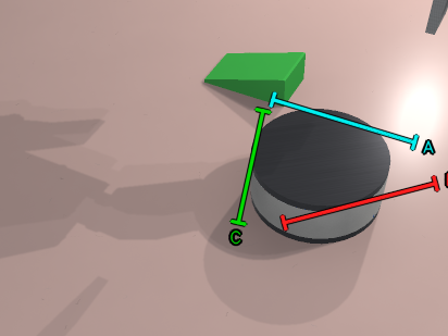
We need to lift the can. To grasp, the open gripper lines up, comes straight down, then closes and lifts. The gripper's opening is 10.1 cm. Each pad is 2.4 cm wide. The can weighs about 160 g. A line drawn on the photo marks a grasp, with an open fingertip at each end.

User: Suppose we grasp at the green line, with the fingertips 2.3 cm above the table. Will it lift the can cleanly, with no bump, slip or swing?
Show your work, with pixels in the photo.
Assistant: Open fingertips: (238, 222) and (263, 110)
Way in: clear.
The fingers overlap it by 1.2 cm from their tips.
They meet a corner or a slope.
That's too steep for friction to hold.
Answer: No
